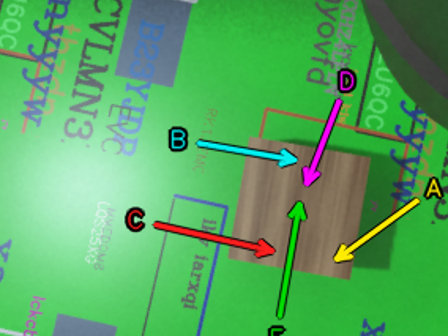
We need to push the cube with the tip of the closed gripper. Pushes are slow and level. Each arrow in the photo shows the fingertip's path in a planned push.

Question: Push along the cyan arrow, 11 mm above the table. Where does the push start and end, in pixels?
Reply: From (199, 143) to (294, 160)

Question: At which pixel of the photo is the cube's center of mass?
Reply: (298, 205)

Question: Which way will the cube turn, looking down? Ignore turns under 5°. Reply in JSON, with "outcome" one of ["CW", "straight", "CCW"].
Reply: {"outcome": "CW"}
